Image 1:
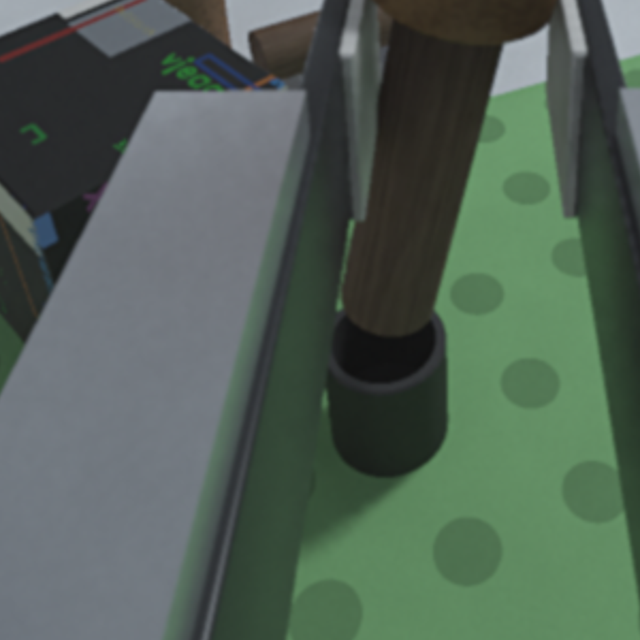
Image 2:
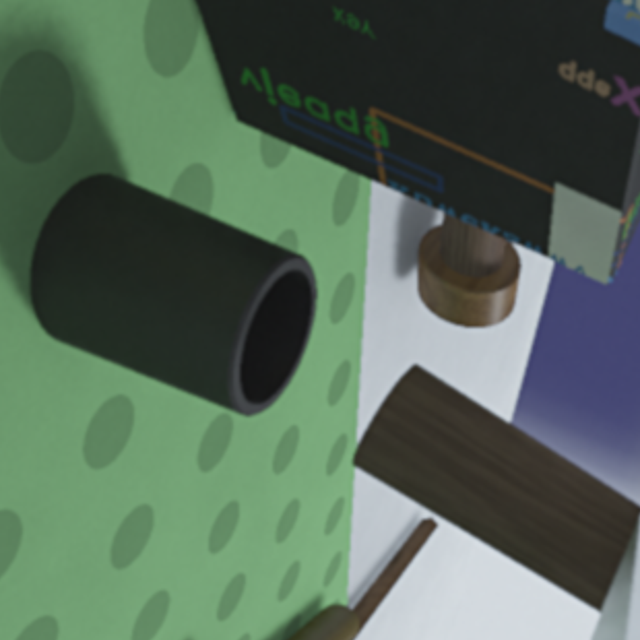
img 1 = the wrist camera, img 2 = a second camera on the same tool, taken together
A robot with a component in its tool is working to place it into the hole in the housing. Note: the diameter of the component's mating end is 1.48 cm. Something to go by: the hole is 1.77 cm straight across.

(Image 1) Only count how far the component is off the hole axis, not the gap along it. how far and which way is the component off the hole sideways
1.1 mm right

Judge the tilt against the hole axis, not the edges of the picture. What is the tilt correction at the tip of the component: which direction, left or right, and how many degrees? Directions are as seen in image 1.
Right, 12°

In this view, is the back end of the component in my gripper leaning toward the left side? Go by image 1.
No

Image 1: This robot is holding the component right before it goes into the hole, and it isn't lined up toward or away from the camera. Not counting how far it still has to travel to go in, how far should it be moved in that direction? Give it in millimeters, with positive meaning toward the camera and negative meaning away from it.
-5.6 mm
